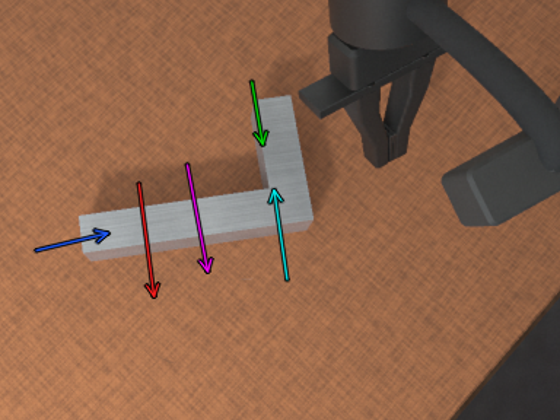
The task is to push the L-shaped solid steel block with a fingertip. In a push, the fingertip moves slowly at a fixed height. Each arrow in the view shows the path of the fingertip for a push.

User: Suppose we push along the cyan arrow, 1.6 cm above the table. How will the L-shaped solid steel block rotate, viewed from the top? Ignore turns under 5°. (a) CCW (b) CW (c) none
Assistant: a
